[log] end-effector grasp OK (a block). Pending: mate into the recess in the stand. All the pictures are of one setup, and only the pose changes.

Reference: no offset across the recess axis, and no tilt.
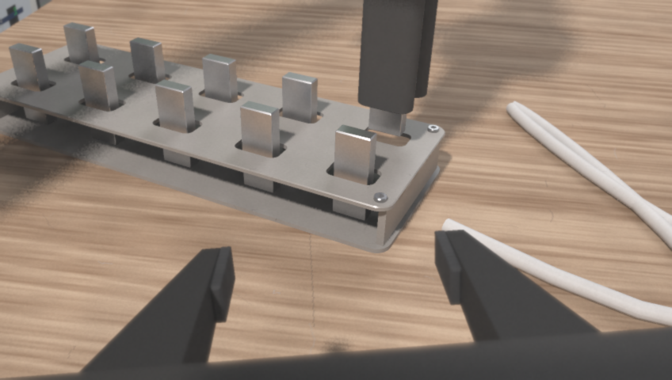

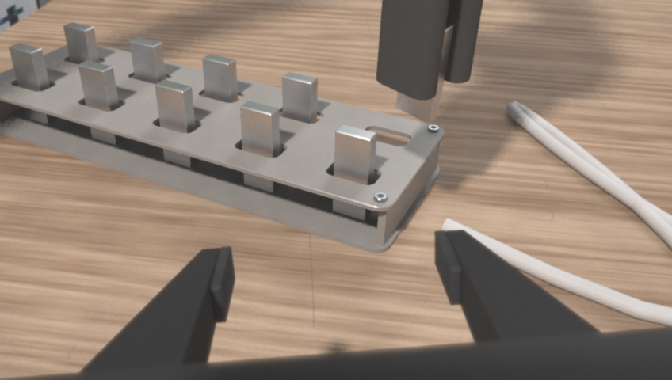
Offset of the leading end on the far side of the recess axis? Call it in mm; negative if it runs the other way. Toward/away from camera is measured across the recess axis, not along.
-30.7

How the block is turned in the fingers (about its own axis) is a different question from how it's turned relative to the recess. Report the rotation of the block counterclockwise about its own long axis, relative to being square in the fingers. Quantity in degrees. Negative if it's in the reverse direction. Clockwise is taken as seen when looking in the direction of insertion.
7.4

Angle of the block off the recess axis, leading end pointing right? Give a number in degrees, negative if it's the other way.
-1.5
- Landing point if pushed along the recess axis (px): [409, 175]

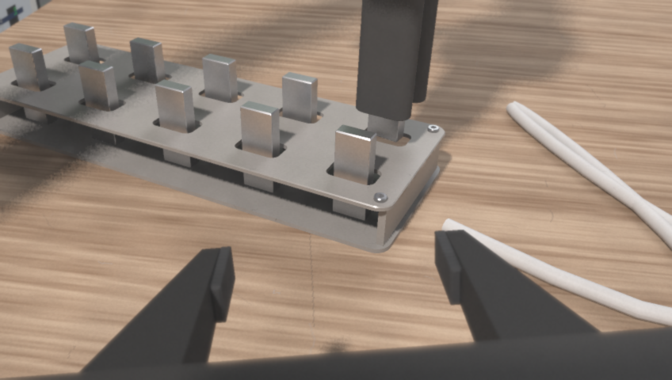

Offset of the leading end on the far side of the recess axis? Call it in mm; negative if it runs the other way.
0.1

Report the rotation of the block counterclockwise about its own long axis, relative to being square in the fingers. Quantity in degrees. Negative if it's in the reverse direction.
-6.7

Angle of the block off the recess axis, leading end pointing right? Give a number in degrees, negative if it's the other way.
-0.4
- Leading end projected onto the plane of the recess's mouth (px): [385, 135]

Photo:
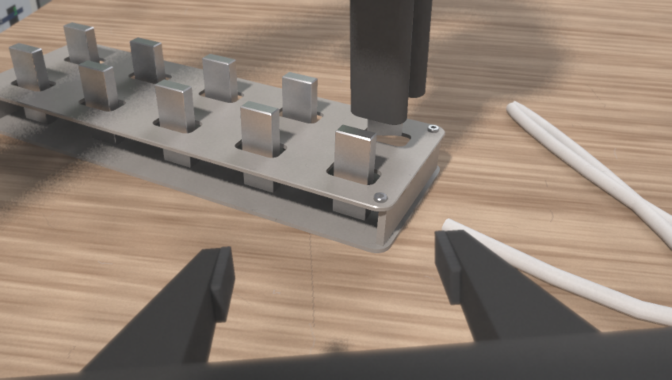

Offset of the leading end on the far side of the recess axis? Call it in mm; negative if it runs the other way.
-2.2

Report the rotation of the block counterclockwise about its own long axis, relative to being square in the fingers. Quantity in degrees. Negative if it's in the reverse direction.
21.4

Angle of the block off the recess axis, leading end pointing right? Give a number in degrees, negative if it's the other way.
2.5
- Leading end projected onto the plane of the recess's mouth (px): [383, 138]

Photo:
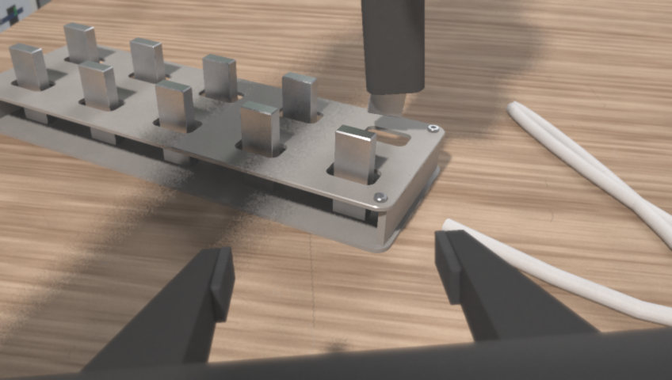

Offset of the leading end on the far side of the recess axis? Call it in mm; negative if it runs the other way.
1.5

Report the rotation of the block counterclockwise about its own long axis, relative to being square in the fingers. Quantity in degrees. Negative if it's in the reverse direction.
-1.0

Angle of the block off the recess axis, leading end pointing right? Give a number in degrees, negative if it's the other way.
-6.6
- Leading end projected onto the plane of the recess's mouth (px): [382, 133]

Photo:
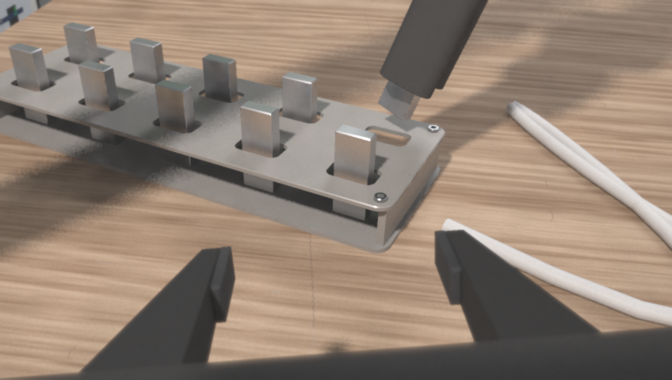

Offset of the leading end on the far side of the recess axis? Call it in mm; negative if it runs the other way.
5.6

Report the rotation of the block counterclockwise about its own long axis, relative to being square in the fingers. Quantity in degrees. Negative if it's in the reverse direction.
-16.5

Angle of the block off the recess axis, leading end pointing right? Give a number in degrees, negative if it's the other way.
-19.4
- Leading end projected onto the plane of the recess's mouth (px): [391, 130]

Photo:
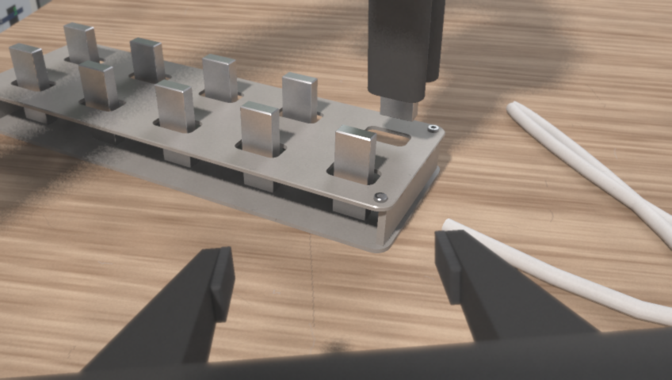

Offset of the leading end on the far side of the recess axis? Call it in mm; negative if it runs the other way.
-1.0

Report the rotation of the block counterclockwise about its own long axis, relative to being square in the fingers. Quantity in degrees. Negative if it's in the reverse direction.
0.0

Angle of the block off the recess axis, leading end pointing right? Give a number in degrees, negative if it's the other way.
2.5
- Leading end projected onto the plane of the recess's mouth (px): [396, 137]

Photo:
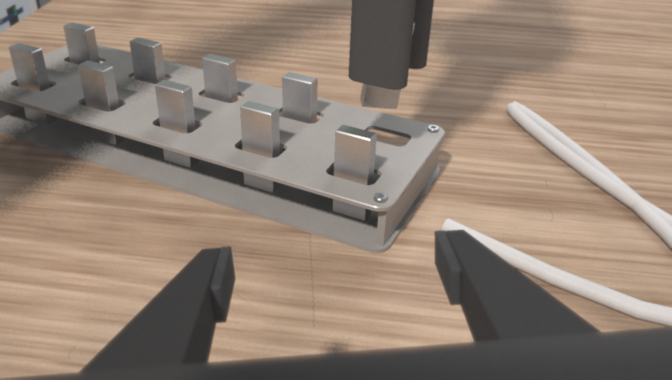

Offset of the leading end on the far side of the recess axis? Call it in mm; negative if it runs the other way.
-5.1

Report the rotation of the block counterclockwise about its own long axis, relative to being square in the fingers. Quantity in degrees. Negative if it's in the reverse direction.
31.4

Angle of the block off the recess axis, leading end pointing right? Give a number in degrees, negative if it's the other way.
-5.8
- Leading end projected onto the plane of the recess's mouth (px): [375, 140]
